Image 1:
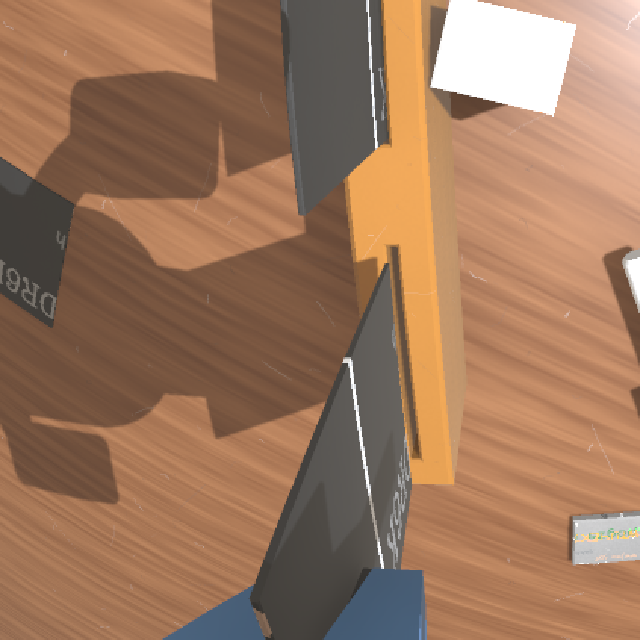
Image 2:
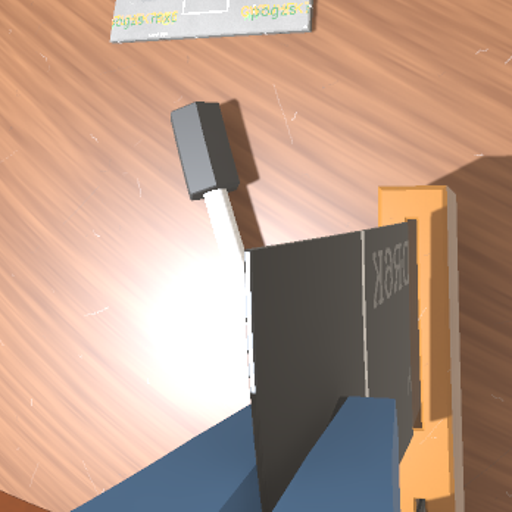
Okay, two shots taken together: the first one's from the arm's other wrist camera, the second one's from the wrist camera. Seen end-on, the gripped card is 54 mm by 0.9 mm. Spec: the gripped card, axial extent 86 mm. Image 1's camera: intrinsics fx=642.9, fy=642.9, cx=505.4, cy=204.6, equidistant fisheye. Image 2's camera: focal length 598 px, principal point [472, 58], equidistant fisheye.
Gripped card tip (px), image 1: [398, 383]
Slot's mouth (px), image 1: [403, 363]
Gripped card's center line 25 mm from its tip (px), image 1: [383, 450]
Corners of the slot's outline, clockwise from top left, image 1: [385, 247], [396, 246], [420, 461], [410, 460]
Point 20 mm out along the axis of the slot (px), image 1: [387, 413]
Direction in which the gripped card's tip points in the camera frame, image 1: [-0.04, -0.23, 0.97]
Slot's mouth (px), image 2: [413, 327]
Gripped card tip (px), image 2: [408, 332]
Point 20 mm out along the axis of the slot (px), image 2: [403, 341]
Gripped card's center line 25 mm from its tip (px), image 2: [385, 359]
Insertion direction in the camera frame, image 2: [0.02, 0.27, 0.96]
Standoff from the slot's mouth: 0.0086 m
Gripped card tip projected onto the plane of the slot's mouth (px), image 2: [412, 327]
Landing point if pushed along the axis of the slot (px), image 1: [404, 363]
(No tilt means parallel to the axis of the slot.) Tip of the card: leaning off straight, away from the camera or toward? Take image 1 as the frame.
Away
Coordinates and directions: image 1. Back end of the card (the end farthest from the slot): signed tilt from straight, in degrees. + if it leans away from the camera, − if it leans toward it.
-3°
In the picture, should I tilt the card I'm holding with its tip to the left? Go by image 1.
No
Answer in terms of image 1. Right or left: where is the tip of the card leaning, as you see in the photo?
left
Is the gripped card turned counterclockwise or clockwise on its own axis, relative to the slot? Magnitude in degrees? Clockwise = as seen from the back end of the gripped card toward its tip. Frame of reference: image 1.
0°
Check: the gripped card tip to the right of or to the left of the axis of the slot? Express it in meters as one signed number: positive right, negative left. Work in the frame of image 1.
0.0003
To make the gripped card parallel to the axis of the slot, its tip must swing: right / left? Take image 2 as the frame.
Left
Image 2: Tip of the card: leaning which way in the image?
Right
